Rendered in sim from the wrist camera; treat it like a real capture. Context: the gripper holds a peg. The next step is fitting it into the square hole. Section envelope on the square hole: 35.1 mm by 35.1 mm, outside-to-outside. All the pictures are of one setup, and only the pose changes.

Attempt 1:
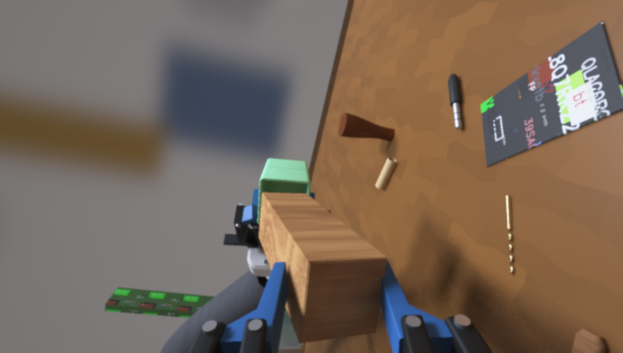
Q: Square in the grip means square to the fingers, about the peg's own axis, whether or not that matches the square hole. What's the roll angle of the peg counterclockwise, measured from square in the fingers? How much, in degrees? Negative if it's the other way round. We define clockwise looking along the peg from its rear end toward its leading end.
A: -10
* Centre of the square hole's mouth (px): (283, 203)
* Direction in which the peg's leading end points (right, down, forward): [-0.31, -0.18, 0.93]

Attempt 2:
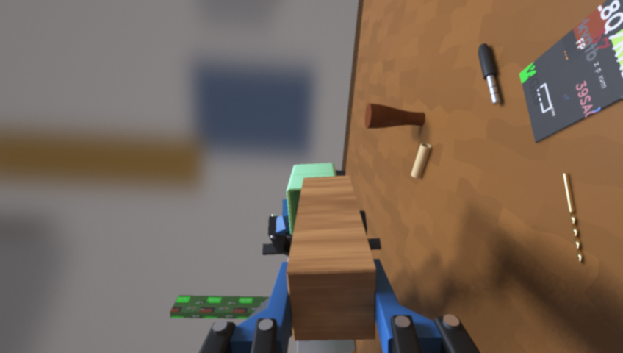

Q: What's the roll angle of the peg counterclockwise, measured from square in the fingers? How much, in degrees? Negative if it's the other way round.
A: 0
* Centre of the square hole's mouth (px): (314, 211)
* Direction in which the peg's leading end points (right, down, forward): [0.03, -0.32, 0.95]

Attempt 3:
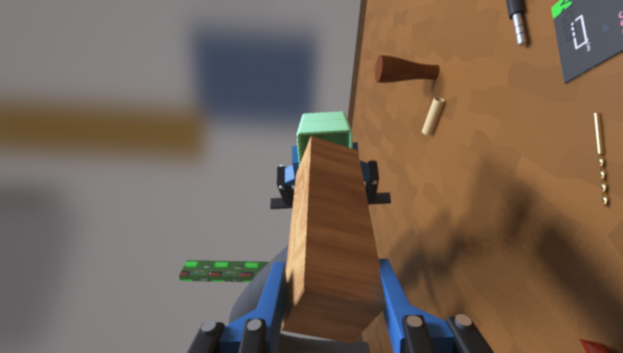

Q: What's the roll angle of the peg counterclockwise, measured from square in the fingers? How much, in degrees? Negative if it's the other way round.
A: -23
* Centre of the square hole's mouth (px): (325, 157)
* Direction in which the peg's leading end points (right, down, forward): [0.02, -0.60, 0.80]

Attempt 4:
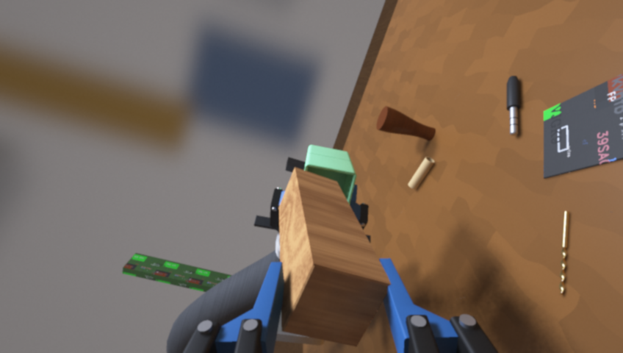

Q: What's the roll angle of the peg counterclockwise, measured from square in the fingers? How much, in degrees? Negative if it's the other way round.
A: -26
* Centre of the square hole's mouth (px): (326, 192)
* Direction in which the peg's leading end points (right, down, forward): [-0.11, -0.35, 0.93]

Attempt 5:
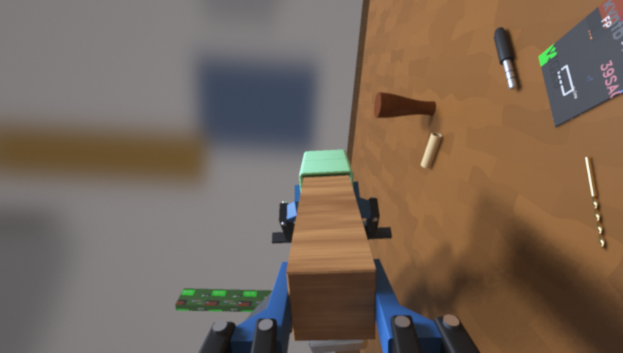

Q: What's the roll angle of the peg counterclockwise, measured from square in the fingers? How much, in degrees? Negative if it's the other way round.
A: 0
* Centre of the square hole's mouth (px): (327, 196)
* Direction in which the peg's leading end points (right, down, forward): [0.03, -0.32, 0.95]

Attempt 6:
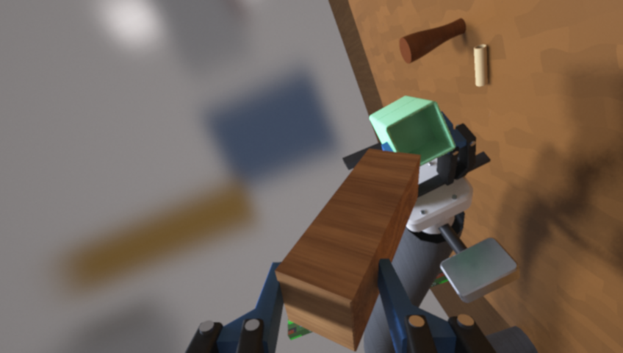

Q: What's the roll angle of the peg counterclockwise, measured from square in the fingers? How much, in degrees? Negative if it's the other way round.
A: 4
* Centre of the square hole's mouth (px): (420, 138)
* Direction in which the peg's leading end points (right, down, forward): [0.48, -0.51, 0.71]

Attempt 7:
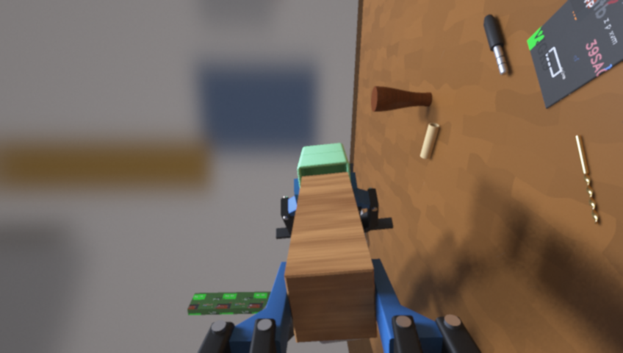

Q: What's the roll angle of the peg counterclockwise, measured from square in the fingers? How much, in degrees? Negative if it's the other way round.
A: 3
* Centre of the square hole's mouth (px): (325, 188)
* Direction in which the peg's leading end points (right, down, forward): [0.03, -0.34, 0.94]

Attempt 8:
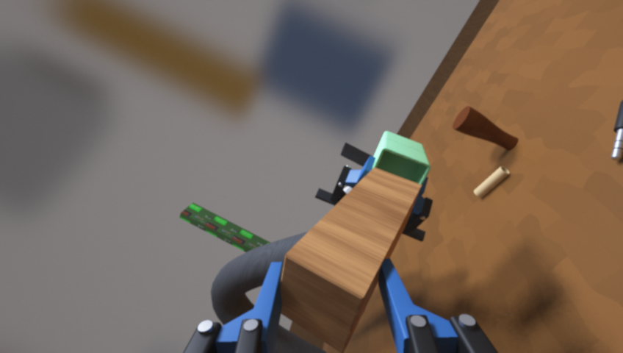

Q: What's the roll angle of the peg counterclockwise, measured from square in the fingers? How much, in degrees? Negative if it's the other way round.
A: -15
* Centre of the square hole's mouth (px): (396, 178)
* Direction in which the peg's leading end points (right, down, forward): [0.49, -0.33, 0.81]
